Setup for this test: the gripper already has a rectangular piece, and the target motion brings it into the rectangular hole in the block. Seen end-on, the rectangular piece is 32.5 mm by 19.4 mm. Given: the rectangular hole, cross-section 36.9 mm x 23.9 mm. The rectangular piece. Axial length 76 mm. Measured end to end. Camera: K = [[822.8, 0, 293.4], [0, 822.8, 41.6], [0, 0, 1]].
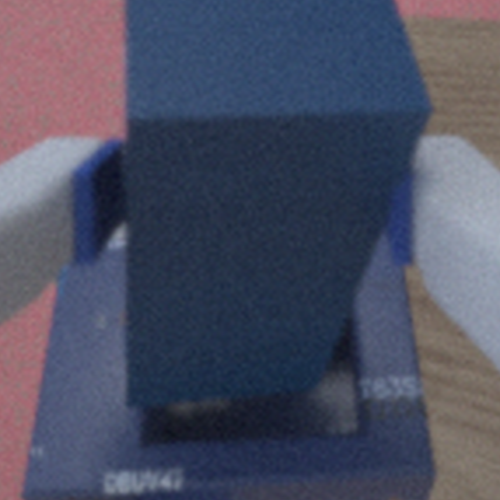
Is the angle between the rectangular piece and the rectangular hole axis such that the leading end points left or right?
Left

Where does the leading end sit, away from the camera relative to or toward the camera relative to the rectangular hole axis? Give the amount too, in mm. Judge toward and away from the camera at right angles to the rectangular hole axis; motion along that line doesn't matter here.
Away, 4 mm

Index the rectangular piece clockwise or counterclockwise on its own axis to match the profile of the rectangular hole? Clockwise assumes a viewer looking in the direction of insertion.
Clockwise

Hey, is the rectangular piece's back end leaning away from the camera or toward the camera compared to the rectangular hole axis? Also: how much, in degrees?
Toward, 2°

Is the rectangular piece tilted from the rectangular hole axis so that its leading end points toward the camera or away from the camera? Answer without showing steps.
Away

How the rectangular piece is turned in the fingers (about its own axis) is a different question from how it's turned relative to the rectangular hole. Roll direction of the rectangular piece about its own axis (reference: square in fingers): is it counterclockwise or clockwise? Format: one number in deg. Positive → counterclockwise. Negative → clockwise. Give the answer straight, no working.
9

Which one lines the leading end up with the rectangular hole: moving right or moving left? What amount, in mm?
Right, 6 mm

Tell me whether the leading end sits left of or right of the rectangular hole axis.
Left
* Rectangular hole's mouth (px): (254, 365)
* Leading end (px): (218, 343)
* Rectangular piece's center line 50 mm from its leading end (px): (248, 180)
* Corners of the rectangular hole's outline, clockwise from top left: (155, 308), (352, 297), (365, 429), (145, 442)
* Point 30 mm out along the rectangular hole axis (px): (243, 281)
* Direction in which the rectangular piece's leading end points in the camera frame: [-0.15, 0.69, 0.71]
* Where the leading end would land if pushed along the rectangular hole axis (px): (220, 351)
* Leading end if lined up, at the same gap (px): (253, 357)
